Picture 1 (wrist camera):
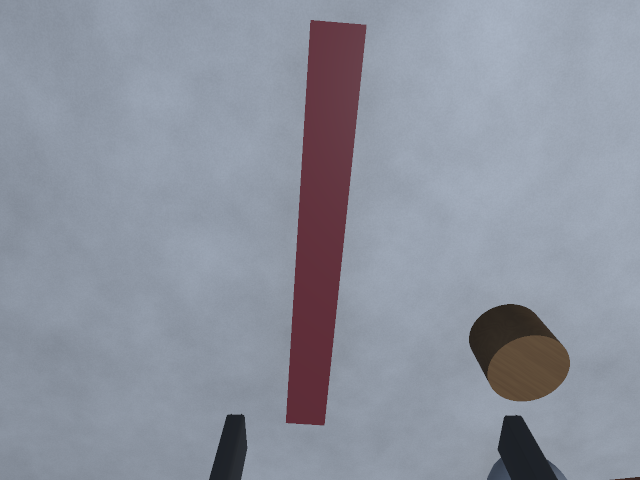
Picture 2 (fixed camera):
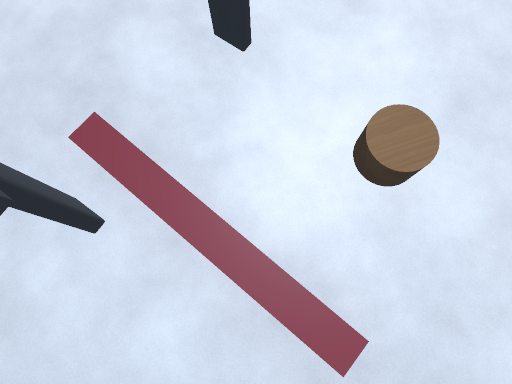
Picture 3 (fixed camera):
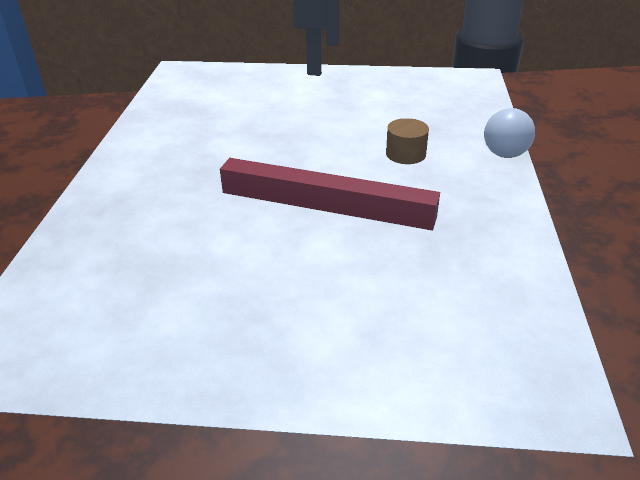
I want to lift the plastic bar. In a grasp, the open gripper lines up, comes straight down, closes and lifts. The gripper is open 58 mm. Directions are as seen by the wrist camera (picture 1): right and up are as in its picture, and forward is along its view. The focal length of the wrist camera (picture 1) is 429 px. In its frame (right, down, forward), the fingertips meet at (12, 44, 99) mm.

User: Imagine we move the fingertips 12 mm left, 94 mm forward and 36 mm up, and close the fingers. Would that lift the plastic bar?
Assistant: No

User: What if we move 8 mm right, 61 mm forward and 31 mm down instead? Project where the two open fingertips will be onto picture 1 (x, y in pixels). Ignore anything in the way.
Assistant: (294, 438) and (450, 439)
